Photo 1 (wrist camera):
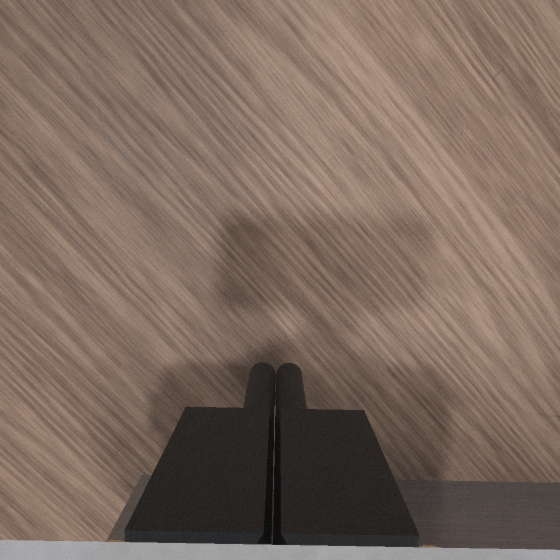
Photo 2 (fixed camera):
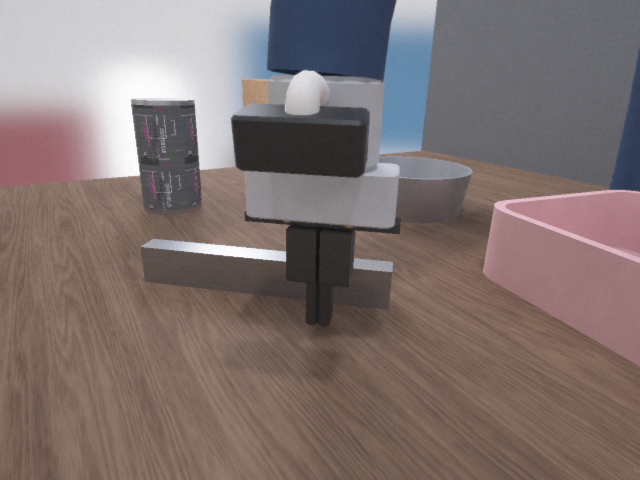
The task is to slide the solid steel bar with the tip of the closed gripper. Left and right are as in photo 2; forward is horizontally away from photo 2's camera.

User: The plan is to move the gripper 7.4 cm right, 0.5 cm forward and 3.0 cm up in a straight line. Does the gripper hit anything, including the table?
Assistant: No.
